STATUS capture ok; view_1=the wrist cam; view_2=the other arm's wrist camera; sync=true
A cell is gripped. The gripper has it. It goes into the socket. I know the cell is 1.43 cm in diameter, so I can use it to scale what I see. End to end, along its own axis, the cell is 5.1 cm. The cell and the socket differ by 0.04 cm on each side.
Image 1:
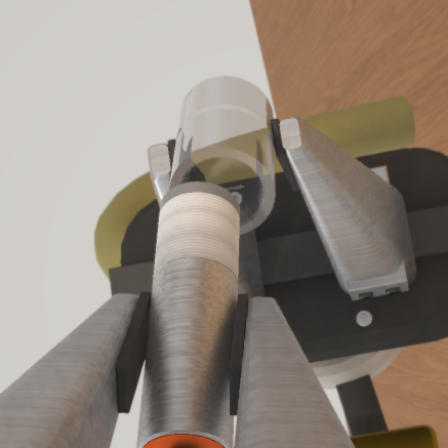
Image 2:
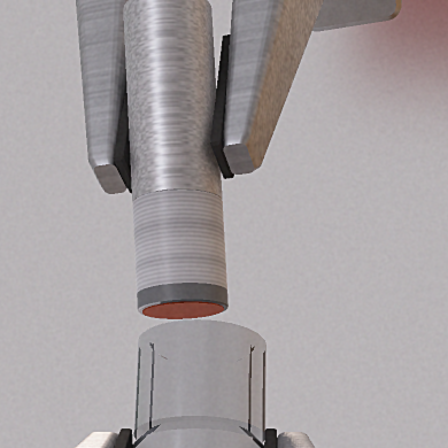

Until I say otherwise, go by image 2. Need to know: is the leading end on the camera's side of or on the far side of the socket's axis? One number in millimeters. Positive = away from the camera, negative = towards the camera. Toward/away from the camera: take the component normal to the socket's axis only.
2.4
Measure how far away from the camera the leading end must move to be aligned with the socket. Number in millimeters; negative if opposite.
-2.4
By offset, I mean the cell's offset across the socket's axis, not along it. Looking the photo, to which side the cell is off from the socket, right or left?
Left
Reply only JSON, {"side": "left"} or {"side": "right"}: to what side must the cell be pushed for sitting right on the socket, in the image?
{"side": "right"}
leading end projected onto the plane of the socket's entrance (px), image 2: (182,350)
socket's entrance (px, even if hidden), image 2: (202,345)
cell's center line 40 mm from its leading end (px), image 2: (170,67)
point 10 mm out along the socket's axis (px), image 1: (220,224)
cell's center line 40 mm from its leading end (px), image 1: (188,398)
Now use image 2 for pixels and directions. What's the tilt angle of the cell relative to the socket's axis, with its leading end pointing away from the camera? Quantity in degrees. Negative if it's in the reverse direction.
13
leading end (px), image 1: (200,207)
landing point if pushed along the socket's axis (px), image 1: (202,188)
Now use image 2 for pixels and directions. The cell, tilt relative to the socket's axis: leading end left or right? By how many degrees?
right, 5°
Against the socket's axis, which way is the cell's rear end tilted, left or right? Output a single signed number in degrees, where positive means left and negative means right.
5
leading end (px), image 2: (183,311)
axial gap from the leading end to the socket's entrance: 6.7 mm
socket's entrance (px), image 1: (222,193)
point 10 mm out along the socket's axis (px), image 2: (203,286)
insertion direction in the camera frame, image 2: [0.00, 0.95, -0.32]
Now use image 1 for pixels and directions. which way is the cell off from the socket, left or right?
left
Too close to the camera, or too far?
Too close.
